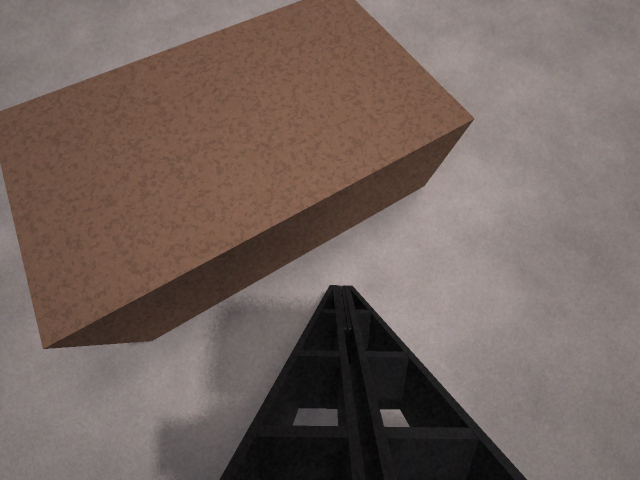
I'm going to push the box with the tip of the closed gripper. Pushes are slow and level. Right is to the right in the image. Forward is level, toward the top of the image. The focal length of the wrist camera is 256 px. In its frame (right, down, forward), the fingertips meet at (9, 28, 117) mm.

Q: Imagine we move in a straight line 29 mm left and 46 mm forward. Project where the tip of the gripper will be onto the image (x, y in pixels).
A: (282, 208)

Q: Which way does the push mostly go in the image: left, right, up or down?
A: up

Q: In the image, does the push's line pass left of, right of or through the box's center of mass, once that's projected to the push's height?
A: Through it

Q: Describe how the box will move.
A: It slides along with almost no turn.

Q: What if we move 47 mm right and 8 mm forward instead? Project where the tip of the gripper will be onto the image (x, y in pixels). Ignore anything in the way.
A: (438, 282)

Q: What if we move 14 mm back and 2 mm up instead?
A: (341, 332)
